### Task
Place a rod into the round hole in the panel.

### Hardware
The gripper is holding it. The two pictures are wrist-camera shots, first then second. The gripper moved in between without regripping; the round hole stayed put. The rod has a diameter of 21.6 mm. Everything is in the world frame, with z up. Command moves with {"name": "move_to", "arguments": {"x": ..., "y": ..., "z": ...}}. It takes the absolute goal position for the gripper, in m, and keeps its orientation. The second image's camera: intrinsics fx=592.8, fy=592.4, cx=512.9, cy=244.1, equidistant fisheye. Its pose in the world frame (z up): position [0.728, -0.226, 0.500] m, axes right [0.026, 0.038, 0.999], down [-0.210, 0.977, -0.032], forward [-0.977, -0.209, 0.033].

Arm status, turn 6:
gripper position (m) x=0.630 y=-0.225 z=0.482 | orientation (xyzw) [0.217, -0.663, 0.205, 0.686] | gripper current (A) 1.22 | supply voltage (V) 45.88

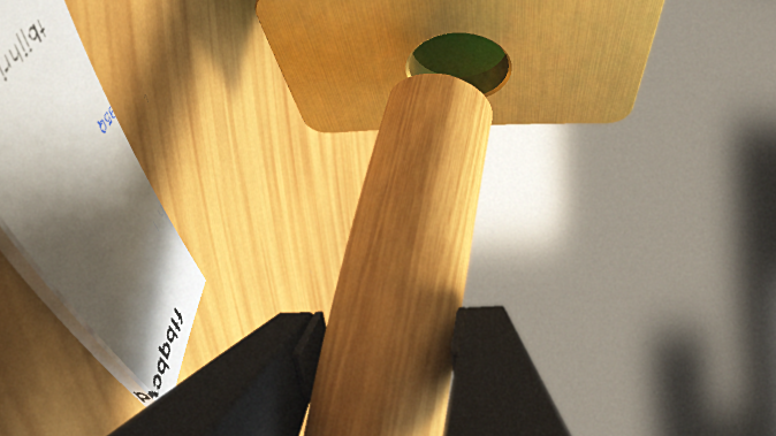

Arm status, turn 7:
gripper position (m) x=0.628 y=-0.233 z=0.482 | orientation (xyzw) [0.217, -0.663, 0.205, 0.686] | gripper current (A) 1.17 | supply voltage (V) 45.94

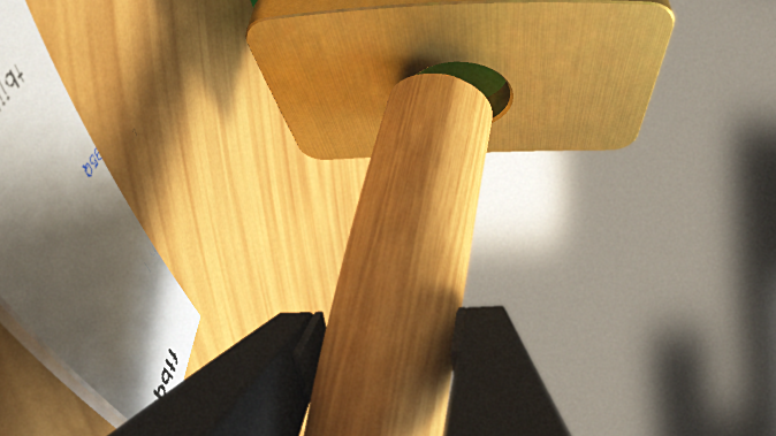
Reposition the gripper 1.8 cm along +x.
{"name": "move_to", "arguments": {"x": 0.646, "y": -0.233, "z": 0.482}}
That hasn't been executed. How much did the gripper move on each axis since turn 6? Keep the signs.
x=-0.002 y=-0.008 z=0.000
